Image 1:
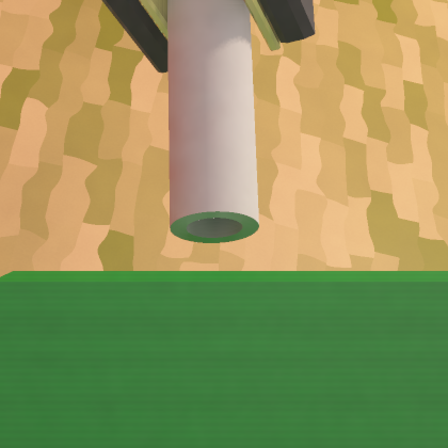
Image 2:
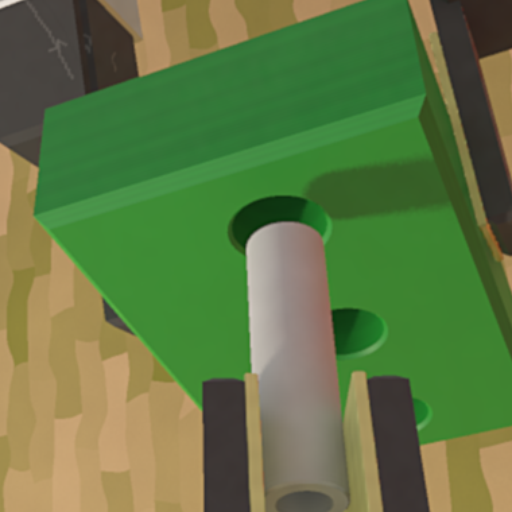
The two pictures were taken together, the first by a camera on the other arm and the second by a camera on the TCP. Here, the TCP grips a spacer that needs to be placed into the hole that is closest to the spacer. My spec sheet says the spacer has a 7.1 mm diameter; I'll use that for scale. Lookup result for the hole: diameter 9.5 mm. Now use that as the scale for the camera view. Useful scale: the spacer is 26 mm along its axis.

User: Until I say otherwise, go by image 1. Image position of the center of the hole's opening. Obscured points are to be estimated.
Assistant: (232, 310)
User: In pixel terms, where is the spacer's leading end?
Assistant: (214, 228)
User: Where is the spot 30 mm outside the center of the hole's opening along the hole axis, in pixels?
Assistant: (224, 3)
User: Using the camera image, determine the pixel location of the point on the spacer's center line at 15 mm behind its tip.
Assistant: (209, 63)
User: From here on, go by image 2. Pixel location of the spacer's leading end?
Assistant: (285, 248)
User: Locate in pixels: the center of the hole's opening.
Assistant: (279, 230)
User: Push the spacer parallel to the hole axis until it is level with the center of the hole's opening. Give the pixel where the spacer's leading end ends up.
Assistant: (281, 202)
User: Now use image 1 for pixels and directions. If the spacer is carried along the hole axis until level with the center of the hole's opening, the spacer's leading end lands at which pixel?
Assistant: (215, 295)
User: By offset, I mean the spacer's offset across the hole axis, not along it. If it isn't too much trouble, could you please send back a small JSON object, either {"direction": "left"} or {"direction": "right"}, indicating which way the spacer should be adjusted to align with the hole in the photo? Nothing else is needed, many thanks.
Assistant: {"direction": "right"}
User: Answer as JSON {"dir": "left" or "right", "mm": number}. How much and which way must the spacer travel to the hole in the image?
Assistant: {"dir": "right", "mm": 1.3}
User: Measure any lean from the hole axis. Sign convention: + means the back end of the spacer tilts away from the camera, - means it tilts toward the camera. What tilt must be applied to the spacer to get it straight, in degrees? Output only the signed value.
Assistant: +2
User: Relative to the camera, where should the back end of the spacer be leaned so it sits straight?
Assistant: Away from the camera
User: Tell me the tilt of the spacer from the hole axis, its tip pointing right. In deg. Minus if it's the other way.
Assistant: 0
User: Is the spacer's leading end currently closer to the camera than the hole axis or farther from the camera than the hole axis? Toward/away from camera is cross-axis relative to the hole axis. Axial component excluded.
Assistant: closer
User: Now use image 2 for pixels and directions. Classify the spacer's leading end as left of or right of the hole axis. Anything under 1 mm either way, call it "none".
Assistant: none
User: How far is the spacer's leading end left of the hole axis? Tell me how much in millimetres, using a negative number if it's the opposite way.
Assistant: -0.4
